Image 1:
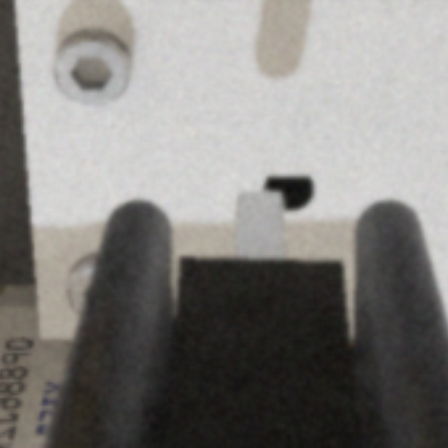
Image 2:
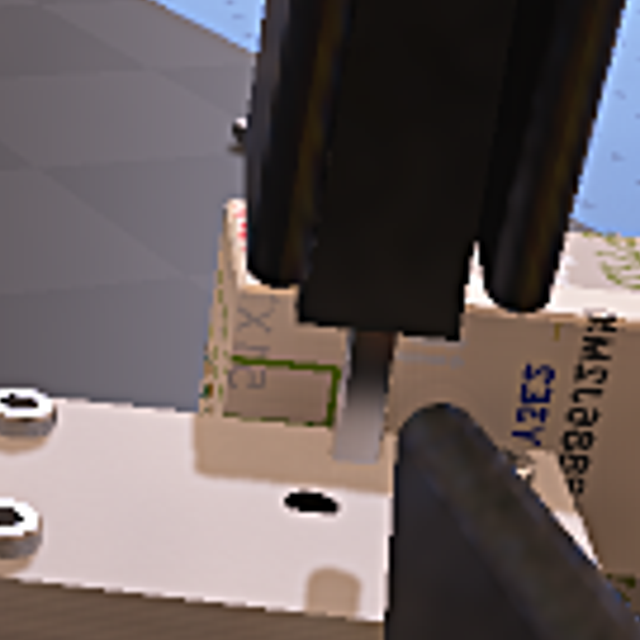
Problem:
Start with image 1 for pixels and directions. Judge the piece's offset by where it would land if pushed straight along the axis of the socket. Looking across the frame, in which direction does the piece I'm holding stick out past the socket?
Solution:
To the left.
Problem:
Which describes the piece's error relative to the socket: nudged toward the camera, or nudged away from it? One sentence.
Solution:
It's nudged toward the camera.
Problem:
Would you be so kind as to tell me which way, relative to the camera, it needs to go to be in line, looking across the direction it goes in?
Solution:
Away from the camera
